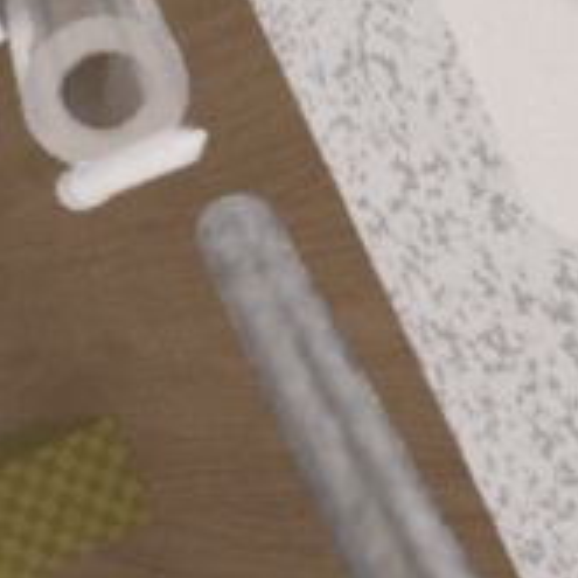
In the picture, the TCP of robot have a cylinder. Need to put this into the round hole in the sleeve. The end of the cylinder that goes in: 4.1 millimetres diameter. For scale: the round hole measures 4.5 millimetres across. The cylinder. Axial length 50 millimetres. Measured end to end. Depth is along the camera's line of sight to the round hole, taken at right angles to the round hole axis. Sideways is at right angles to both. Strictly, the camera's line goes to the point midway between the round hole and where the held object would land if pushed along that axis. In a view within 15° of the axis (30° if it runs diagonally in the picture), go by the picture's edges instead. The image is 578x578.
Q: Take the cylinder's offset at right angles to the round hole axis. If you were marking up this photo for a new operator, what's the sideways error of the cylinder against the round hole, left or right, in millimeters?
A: Right, 3.8 mm

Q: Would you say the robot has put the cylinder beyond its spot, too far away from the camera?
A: Yes

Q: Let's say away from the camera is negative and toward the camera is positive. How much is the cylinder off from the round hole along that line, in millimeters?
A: -6.3 mm

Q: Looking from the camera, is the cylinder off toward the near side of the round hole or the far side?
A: Far side

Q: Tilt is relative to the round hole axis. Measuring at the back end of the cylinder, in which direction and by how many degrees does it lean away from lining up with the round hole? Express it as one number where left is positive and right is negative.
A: -2°

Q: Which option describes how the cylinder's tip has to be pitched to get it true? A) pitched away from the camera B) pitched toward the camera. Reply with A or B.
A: A

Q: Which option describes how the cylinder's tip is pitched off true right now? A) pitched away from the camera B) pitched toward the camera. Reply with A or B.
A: B

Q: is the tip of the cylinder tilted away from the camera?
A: no
